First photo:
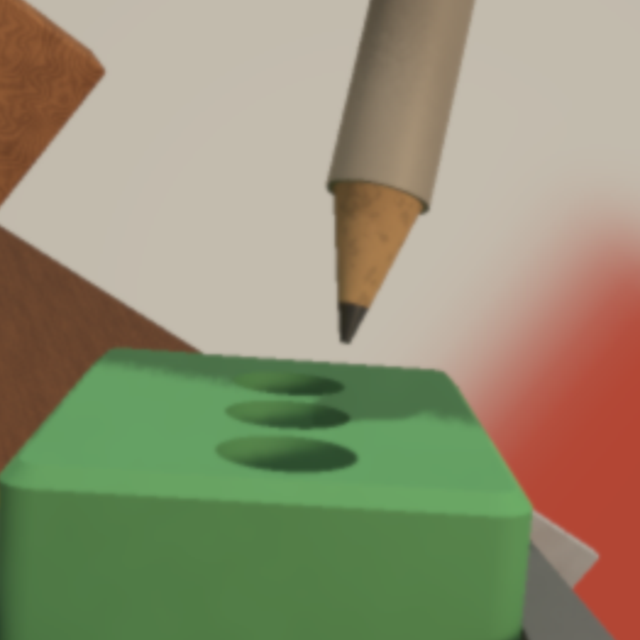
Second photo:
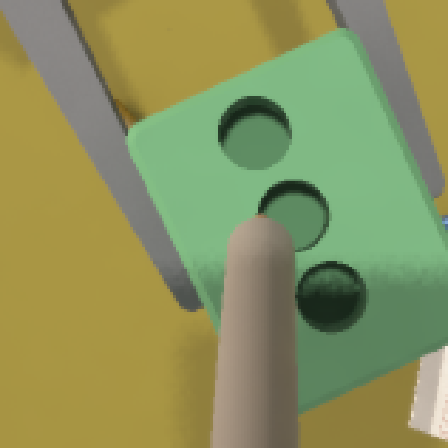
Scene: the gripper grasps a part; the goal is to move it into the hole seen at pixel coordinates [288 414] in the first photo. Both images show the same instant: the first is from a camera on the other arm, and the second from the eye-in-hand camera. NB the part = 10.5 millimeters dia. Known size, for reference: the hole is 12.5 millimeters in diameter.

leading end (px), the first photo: (344, 342)
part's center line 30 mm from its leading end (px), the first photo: (409, 56)
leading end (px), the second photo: (261, 215)
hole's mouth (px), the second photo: (293, 216)
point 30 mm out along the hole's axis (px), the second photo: (297, 216)
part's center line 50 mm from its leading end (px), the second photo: (257, 345)
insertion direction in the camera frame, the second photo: [-0.08, -0.13, 0.99]
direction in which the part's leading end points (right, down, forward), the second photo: [-0.06, -0.47, 0.88]
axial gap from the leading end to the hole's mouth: 7.9 mm
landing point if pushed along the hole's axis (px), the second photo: (261, 215)
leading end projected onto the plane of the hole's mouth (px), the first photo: (338, 422)
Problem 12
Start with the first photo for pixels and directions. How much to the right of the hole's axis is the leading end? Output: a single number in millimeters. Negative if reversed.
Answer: 5.0
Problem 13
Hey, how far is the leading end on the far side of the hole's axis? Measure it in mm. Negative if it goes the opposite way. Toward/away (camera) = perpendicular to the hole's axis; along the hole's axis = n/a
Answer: -2.2
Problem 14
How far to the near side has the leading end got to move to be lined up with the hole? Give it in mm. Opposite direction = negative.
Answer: -2.2
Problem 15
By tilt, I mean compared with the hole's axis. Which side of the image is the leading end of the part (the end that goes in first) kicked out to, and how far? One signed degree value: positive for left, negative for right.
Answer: 9°
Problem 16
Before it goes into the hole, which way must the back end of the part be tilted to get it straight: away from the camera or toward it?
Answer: The back end must be tilted 19° toward the camera.
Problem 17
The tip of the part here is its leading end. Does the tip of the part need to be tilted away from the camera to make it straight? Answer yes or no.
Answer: yes
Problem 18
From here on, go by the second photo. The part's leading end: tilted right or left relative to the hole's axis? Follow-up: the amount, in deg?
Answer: right, 1°
